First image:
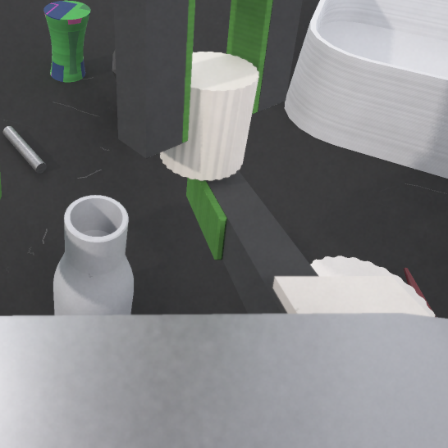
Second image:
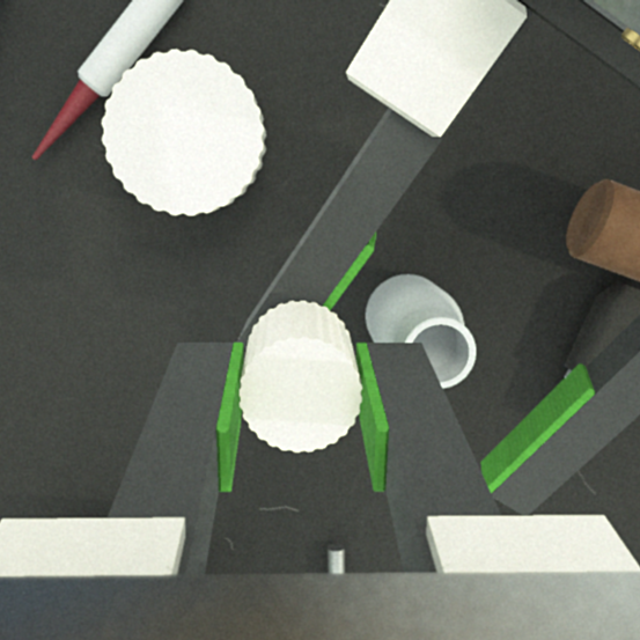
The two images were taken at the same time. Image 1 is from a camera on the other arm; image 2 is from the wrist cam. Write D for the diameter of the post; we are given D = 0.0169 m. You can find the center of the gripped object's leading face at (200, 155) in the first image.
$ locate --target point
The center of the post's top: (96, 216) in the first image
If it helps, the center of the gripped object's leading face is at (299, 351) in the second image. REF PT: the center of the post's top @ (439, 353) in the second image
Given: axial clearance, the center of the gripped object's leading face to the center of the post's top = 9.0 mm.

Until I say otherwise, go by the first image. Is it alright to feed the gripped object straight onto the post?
No. Tilt the gripped object's rear end 3° to the right and 4° toward the viewer, pivoting on its leading end. Shift the gripped object 25.6 mm to the left and 20.0 mm toward the viewer. Then guide it straight on.
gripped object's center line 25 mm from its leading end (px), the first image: (211, 73)
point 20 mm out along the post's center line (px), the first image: (98, 158)
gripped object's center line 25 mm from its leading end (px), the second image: (300, 394)
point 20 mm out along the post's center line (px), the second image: (458, 376)
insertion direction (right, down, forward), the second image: [-0.03, -0.20, 0.98]
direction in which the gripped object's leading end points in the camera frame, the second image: [-0.02, -0.29, 0.96]
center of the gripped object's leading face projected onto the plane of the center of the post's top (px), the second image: (299, 342)
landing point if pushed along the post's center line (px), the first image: (195, 179)
